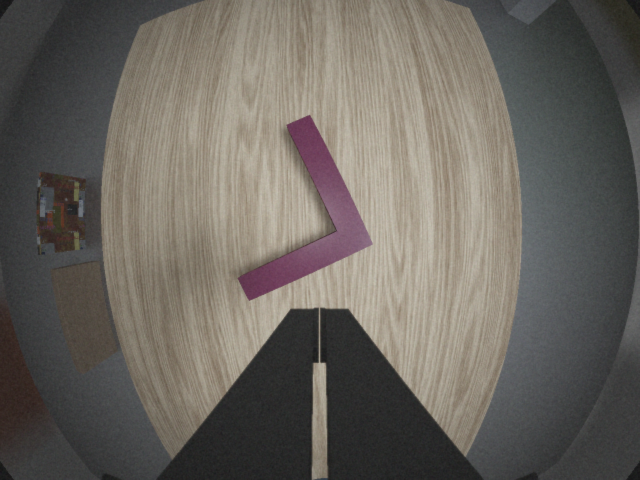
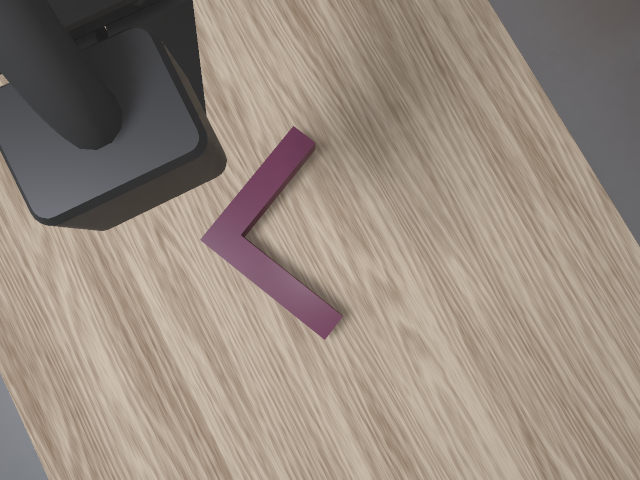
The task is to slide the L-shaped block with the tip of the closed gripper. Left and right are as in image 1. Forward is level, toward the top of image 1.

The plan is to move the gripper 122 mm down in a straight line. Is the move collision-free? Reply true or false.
true
